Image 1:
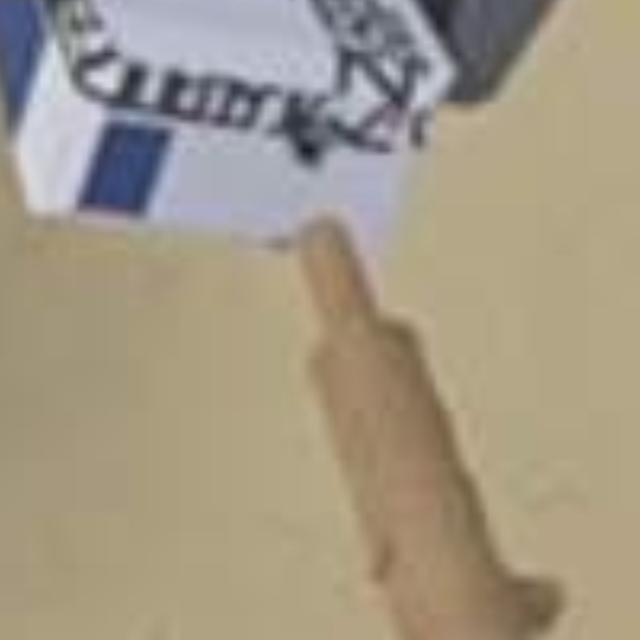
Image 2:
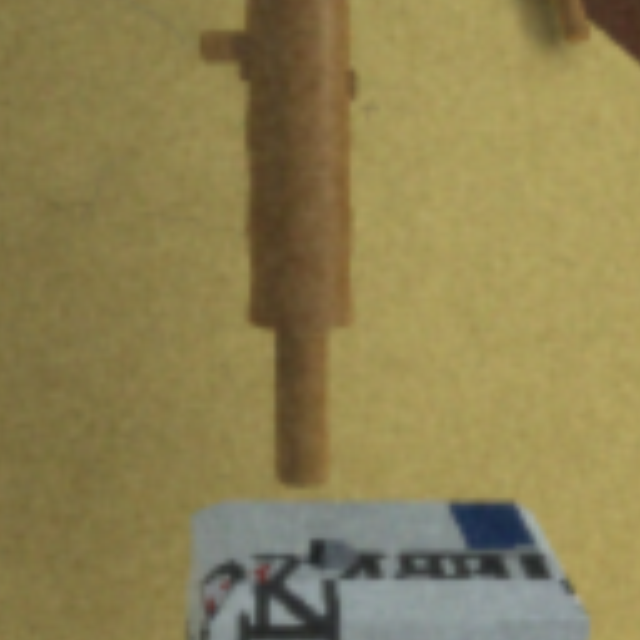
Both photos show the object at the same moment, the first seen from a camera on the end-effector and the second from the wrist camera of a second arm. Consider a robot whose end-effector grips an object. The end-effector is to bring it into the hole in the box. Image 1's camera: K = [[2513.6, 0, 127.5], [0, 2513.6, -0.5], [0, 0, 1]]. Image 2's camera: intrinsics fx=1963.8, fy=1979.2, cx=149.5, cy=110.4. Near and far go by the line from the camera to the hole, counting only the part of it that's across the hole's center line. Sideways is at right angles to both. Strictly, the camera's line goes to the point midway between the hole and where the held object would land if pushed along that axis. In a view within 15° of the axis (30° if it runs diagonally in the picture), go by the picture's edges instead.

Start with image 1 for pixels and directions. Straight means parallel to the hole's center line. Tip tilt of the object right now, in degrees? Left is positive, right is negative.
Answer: -3°
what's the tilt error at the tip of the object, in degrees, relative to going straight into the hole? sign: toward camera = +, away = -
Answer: +7°
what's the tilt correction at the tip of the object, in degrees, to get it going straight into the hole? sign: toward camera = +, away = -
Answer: -7°
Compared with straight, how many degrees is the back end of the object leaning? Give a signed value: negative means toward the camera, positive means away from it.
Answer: +7°
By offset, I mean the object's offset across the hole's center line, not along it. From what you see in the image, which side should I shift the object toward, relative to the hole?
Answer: The right
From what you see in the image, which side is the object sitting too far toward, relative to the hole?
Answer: The left
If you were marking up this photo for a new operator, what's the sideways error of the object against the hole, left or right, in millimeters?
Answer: Left, 2.7 mm
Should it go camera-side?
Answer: Yes.
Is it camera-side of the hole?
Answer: No.
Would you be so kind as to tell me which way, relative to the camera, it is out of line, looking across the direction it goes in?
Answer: Away from the camera
